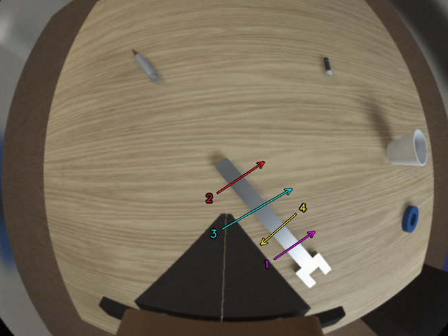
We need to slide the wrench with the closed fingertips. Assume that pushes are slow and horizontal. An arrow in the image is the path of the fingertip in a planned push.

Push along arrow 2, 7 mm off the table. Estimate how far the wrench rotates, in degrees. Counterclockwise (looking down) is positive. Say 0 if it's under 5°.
-21
